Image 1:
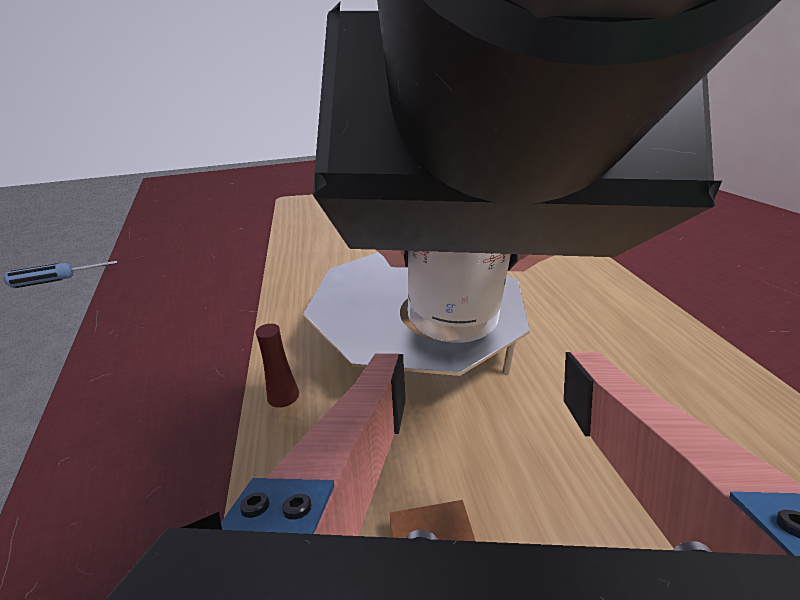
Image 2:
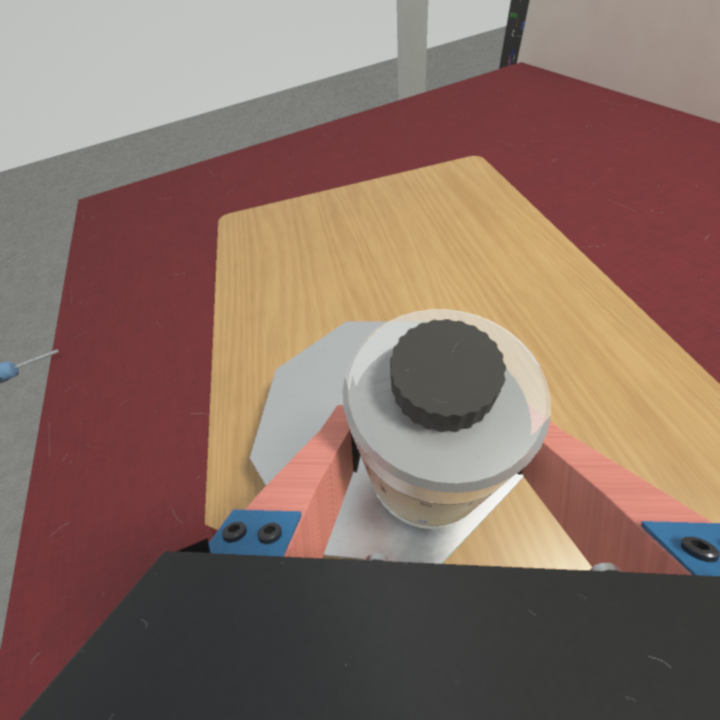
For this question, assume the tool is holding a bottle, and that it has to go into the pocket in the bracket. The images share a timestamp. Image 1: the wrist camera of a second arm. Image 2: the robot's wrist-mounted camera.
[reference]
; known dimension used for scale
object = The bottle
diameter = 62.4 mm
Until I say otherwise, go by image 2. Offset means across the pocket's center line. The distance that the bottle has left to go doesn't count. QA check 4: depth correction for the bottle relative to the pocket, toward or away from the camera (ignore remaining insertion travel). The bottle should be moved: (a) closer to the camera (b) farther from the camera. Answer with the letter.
b
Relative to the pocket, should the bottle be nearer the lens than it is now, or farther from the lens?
Farther
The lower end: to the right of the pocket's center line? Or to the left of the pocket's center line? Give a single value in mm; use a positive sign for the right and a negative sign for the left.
7
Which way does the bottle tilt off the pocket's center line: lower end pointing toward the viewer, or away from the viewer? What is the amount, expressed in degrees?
away, 3°
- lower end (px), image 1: (452, 313)
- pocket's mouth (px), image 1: (443, 312)
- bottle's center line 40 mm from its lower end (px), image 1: (457, 264)
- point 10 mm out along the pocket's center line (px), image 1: (444, 301)
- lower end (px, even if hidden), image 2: (425, 466)
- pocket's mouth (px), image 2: (414, 446)
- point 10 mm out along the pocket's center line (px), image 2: (414, 440)
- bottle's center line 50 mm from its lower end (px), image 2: (431, 436)
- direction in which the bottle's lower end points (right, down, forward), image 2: [0.12, 0.53, 0.84]
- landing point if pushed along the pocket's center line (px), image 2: (424, 472)
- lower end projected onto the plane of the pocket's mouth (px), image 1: (451, 325)
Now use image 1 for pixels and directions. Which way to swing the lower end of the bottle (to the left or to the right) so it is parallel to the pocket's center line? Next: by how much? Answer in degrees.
0°
